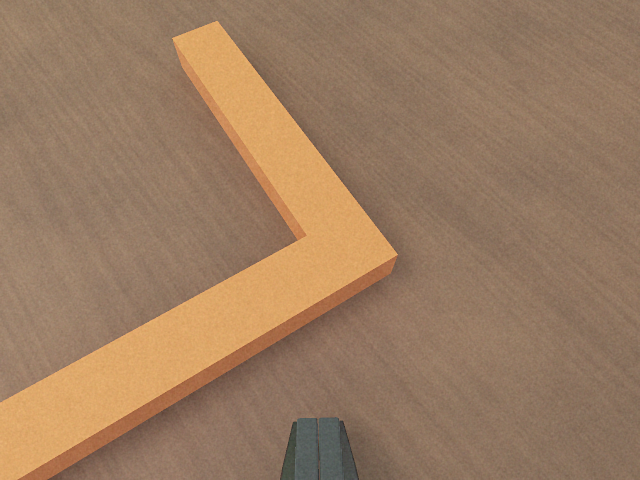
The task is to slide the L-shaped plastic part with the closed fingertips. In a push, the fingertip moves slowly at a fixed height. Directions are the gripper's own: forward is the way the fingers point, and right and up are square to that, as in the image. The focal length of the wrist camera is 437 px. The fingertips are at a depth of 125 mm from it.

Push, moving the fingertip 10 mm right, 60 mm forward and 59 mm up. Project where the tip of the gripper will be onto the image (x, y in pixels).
(338, 193)

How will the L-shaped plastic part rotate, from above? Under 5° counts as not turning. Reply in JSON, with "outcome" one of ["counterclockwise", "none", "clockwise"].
{"outcome": "counterclockwise"}

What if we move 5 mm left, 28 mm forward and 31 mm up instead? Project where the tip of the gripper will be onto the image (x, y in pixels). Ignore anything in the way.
(298, 300)
